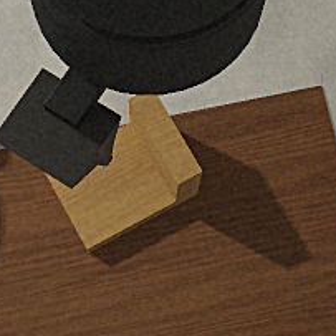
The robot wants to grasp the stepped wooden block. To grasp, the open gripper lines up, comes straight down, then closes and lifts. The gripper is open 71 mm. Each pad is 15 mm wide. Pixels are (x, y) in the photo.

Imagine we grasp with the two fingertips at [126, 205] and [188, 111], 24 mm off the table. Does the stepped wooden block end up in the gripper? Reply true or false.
true
